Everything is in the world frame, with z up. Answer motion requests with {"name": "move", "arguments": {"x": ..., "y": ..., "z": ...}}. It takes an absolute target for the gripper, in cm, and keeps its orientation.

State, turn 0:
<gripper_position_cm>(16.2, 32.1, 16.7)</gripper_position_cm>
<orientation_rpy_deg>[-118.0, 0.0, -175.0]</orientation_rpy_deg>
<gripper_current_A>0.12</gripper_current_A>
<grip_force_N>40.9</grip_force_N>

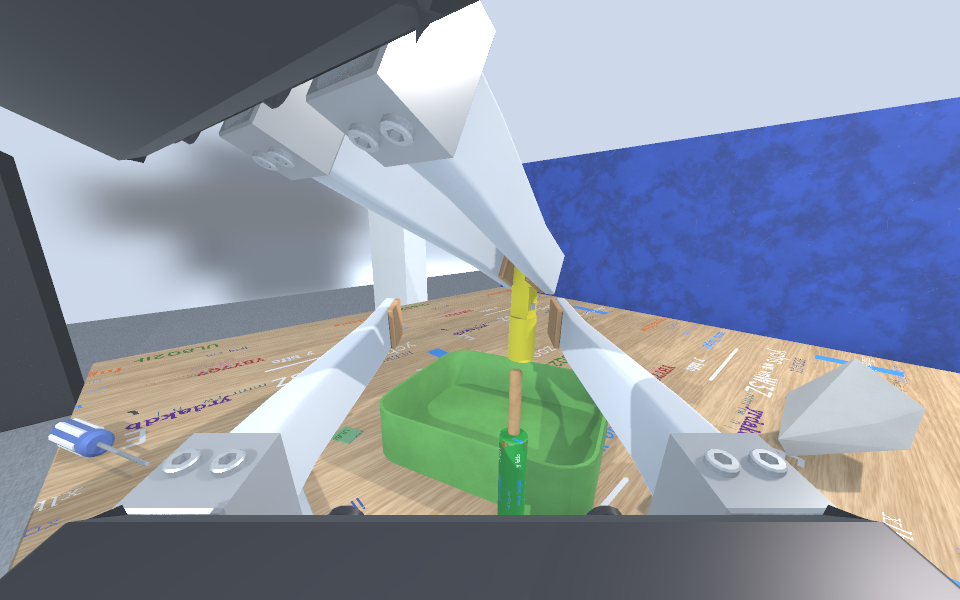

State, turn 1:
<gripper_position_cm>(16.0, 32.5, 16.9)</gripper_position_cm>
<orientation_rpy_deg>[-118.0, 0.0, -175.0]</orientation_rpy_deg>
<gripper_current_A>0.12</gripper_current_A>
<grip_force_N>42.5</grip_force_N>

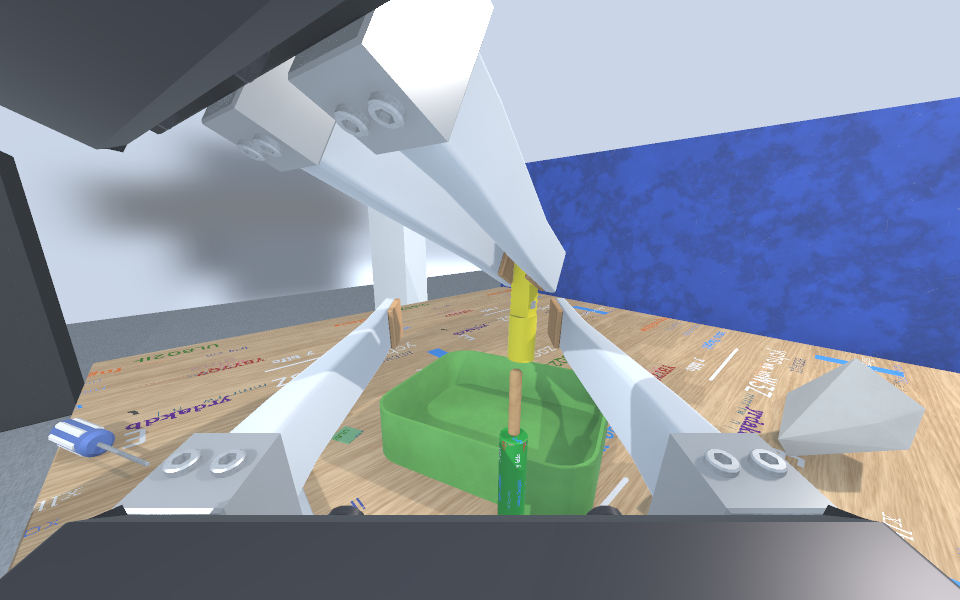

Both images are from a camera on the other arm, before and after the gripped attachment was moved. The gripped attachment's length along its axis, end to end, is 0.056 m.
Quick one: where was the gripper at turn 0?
(16.2, 32.1, 16.7)
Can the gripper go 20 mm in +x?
{"name": "move", "arguments": {"x": 18.0, "y": 32.5, "z": 16.9}}
